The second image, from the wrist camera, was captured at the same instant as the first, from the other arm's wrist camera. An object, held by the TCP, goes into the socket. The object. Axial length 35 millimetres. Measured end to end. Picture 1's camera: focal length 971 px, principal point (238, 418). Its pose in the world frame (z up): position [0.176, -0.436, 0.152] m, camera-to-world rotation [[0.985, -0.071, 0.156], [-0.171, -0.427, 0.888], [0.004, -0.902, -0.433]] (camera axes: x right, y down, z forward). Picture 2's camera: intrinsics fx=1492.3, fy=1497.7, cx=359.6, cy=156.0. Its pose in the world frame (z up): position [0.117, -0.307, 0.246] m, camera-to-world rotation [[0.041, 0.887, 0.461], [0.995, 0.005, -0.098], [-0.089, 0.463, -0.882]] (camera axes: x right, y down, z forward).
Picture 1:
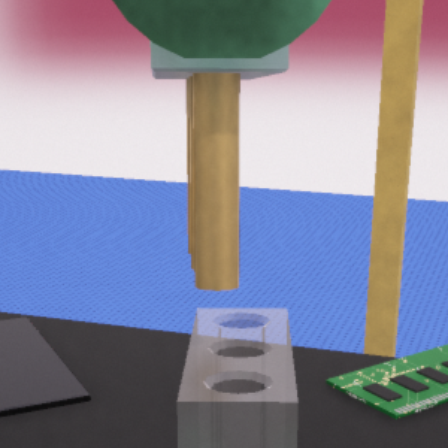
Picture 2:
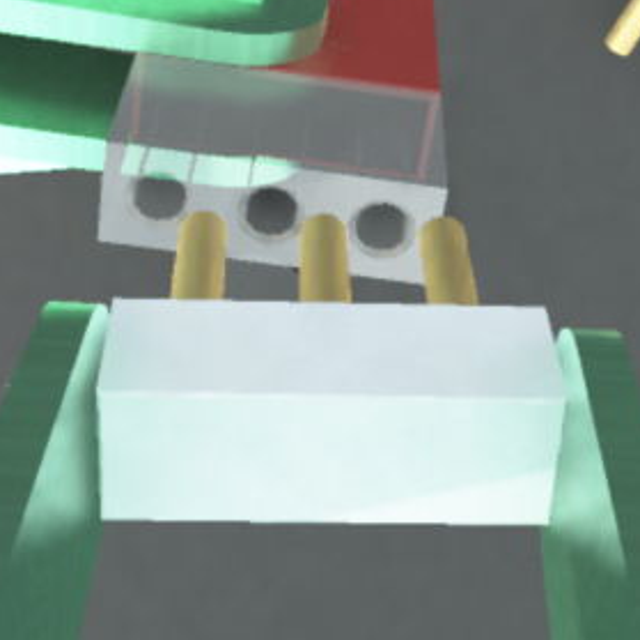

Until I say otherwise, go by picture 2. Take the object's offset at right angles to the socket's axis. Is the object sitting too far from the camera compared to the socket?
No
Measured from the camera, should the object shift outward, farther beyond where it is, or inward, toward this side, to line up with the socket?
Outward
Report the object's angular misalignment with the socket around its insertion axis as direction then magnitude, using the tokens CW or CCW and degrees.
CCW 5
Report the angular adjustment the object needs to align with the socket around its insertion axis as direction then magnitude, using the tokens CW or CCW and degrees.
CW 5
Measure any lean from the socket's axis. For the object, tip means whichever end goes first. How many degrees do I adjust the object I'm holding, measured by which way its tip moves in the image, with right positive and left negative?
3°
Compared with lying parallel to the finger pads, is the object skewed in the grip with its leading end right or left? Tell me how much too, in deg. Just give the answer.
Left, 3°
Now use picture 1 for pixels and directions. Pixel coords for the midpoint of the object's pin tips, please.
(211, 268)
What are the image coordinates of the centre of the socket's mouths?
(240, 348)
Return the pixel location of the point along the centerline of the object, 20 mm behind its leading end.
(210, 91)
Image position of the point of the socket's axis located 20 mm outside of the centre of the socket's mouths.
(240, 173)
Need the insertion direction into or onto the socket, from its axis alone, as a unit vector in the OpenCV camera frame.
[0.00, 0.93, 0.36]
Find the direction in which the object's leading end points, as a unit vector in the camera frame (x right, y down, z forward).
[0.00, 0.95, 0.31]
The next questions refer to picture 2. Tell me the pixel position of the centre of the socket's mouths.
(270, 215)
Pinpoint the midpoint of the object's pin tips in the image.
(323, 233)
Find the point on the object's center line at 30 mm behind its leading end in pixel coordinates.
(329, 423)
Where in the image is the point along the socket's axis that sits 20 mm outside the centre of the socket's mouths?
(256, 322)
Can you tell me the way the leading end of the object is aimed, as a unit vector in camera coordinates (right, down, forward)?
[-0.04, -0.48, 0.88]
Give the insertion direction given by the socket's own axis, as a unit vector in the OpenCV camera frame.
[0.01, -0.47, 0.88]
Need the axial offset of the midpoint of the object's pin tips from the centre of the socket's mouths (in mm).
8.2 mm
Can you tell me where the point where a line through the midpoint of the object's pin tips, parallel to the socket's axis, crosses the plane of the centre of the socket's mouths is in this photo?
(326, 193)
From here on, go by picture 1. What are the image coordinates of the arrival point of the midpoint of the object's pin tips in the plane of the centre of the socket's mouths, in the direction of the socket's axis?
(211, 334)
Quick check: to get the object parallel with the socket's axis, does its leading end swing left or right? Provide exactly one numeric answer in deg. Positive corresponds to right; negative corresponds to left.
0
